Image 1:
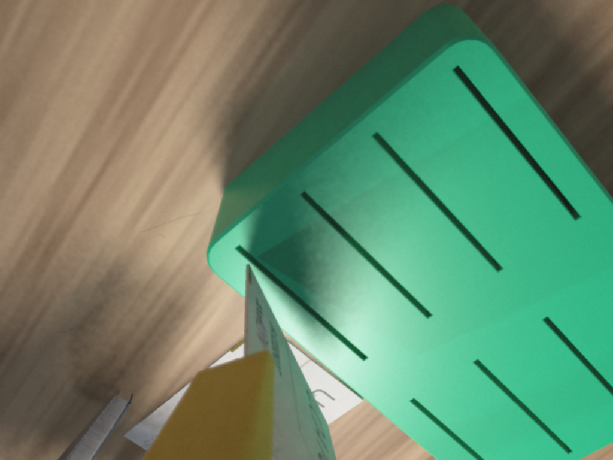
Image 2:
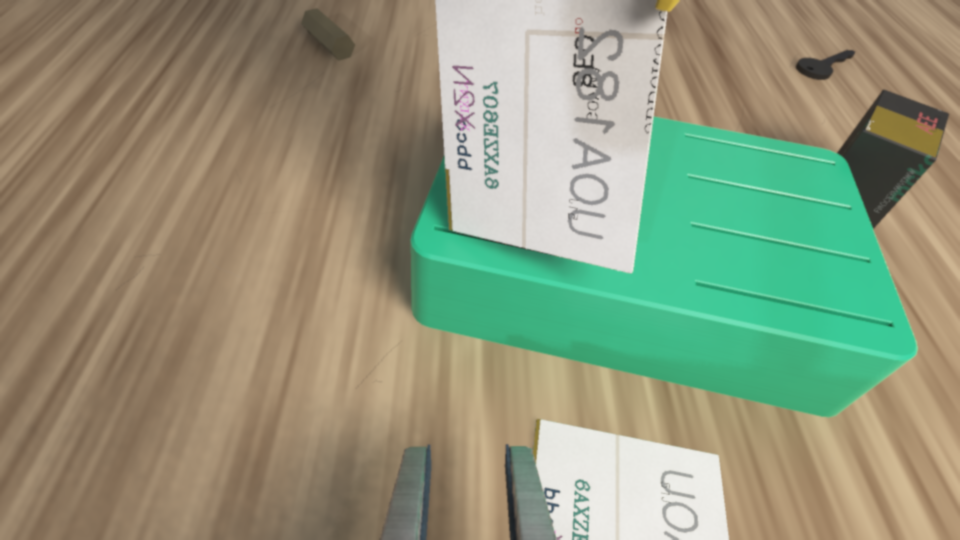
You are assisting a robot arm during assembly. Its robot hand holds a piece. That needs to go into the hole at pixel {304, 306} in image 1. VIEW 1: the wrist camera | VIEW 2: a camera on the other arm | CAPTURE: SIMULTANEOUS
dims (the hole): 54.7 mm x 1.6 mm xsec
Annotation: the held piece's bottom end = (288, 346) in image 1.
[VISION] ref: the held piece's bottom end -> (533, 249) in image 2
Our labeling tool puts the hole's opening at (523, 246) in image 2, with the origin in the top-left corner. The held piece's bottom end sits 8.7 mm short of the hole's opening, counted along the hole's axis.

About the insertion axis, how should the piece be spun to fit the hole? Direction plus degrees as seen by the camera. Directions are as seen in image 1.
CCW 19°
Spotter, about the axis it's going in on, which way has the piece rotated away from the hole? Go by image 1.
Clockwise
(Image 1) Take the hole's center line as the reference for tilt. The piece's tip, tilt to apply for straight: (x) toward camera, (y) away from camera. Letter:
x
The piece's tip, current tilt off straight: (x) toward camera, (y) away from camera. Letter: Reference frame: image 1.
y
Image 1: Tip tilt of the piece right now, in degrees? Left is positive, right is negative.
+5°
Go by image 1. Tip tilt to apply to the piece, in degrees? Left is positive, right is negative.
-5°
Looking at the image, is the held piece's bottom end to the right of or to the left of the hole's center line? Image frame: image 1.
left
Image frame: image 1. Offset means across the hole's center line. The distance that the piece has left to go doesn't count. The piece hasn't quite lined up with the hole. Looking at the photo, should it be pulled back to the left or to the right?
It should be pulled back to the right.
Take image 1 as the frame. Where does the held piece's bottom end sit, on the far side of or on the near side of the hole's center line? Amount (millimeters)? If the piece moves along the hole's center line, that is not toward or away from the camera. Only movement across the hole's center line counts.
far side, 8.2 mm
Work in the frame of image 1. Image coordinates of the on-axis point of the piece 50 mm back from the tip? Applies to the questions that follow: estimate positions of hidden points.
(302, 434)
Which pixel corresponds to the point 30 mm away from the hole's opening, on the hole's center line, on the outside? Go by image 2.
(541, 165)
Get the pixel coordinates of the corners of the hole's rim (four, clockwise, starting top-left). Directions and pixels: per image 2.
(436, 225), (613, 263), (613, 267), (435, 229)
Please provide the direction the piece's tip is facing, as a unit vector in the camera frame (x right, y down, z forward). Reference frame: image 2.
[0.03, 0.87, 0.50]
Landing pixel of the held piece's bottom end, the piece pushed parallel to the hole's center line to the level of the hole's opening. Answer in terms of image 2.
(528, 270)
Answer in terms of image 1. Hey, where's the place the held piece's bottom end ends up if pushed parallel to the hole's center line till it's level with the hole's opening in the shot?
(289, 327)
